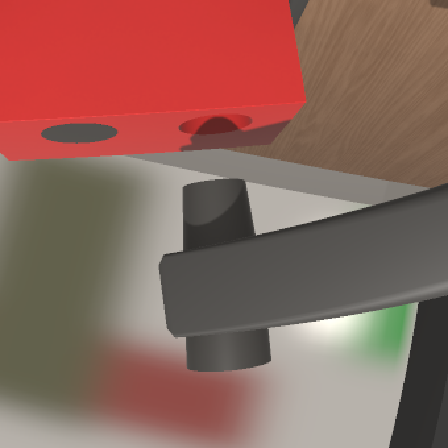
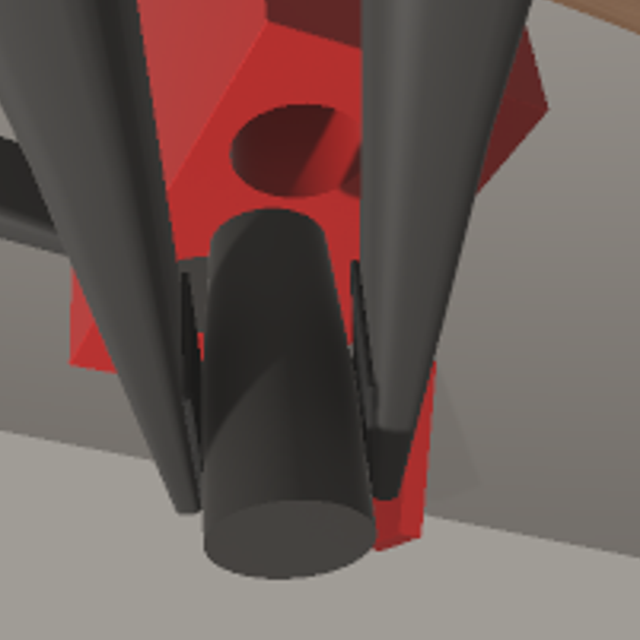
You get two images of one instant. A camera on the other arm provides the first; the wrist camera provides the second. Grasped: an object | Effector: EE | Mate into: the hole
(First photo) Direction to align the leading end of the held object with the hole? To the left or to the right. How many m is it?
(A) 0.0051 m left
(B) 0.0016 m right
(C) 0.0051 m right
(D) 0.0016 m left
B
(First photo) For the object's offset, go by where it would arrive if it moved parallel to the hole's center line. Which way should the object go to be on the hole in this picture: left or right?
right
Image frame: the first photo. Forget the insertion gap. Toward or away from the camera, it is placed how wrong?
Too much toward the camera
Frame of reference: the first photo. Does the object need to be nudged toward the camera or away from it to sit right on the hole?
Away from it
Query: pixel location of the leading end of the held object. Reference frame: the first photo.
(214, 184)
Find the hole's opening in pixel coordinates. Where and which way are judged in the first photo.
(215, 124)
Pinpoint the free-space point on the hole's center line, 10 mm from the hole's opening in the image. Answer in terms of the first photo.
(219, 167)
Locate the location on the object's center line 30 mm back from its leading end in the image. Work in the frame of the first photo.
(226, 322)
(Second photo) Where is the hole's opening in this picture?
(299, 152)
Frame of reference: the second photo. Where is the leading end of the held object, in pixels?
(268, 246)
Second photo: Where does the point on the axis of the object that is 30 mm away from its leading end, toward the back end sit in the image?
(284, 465)
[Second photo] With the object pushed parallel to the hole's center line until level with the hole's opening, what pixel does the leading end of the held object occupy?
(261, 155)
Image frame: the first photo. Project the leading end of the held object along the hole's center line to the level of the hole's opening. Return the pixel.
(207, 120)
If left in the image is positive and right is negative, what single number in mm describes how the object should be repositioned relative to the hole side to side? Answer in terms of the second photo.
-4.7 mm
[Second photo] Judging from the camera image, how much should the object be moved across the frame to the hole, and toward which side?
4.7 mm toward the right
